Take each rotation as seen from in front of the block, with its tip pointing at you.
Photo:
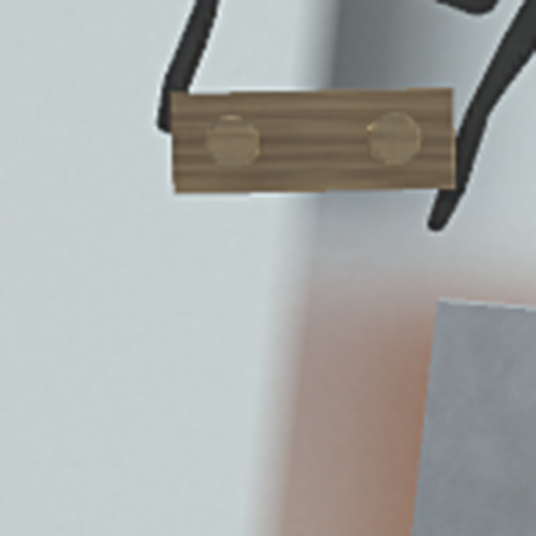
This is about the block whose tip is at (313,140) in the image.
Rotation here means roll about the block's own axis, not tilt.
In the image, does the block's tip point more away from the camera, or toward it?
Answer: Toward
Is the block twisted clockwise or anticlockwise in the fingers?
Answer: Anticlockwise
